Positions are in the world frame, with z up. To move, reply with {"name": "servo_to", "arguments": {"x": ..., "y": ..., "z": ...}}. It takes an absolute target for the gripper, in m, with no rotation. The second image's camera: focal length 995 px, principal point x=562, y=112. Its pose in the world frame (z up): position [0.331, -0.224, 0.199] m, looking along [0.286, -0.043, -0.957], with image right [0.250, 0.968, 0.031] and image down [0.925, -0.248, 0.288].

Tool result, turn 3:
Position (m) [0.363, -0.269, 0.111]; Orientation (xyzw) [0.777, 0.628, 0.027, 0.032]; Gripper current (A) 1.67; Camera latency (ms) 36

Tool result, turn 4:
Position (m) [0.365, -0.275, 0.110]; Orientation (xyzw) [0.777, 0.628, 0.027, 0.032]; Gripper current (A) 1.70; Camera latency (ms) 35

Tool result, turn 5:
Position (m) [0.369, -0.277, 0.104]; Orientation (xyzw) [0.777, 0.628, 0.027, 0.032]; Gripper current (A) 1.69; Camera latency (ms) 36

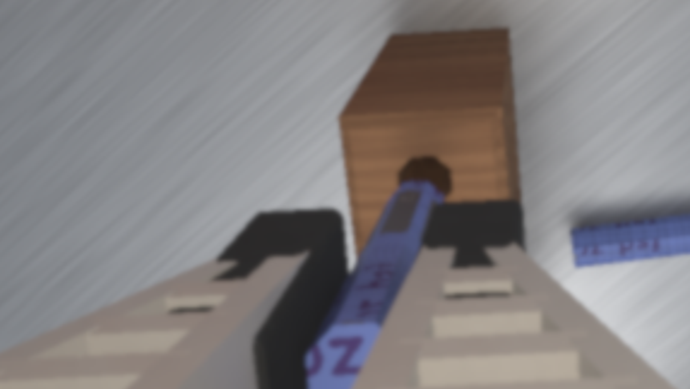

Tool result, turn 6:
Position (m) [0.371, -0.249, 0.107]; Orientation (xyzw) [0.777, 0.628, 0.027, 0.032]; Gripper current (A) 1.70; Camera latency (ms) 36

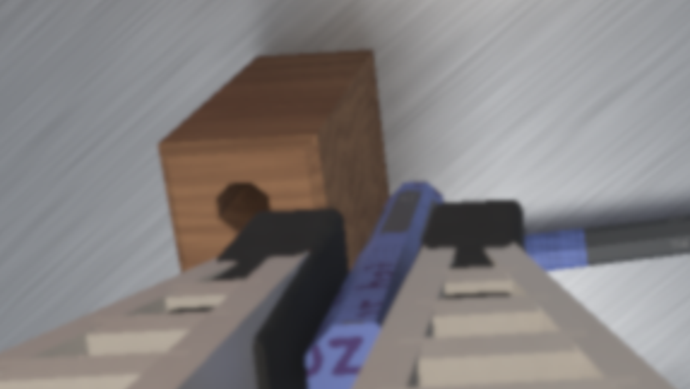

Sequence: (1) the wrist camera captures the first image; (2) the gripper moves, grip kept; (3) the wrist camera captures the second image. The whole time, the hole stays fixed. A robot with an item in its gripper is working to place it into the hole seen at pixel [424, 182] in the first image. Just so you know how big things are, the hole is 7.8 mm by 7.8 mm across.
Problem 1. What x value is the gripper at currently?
0.371 m
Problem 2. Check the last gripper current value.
1.70 A
